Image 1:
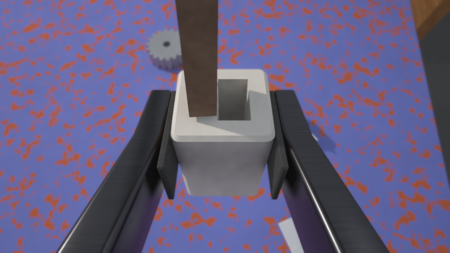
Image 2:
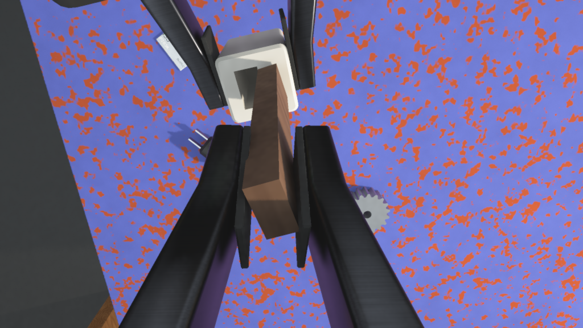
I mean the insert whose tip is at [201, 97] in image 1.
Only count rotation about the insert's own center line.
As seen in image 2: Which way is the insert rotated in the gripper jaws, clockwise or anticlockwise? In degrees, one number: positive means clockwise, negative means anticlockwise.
-19
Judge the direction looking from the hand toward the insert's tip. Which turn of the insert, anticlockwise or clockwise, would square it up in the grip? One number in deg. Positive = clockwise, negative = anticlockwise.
19
